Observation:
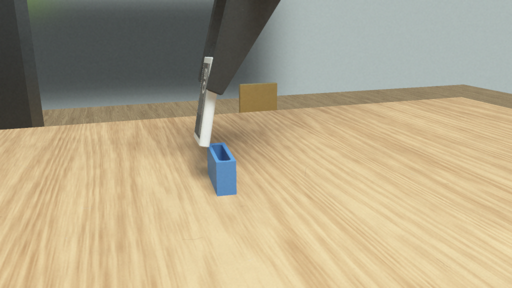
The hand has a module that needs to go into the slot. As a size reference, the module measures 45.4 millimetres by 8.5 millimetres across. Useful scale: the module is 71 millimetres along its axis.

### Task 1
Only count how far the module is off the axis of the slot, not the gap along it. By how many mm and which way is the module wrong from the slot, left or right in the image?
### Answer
15.8 mm left
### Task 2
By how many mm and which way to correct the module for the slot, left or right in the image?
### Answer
15.8 mm right
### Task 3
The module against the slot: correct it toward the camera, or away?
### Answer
toward the camera
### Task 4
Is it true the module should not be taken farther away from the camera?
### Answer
Yes
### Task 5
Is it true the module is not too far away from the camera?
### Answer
No
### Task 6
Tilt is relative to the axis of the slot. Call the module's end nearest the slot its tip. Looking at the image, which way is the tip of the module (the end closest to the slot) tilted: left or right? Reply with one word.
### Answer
left
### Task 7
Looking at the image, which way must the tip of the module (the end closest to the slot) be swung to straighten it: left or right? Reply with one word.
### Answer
right
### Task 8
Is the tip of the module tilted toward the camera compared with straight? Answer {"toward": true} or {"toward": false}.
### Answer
{"toward": true}
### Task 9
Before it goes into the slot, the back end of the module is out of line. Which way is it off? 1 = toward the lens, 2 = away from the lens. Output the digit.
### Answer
2
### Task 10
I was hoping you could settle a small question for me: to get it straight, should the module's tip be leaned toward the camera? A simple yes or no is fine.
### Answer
No
